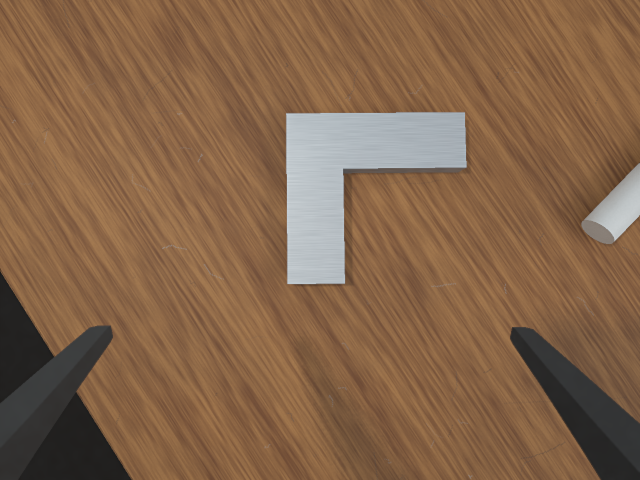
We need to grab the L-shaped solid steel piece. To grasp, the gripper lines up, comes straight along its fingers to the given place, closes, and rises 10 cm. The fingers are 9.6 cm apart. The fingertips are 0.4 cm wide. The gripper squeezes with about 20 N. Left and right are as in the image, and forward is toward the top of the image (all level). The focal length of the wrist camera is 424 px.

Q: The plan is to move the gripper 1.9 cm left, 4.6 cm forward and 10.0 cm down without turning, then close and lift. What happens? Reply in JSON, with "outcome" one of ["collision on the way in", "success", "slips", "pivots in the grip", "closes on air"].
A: {"outcome": "success"}

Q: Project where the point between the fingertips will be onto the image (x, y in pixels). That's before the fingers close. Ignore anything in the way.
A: [273, 201]
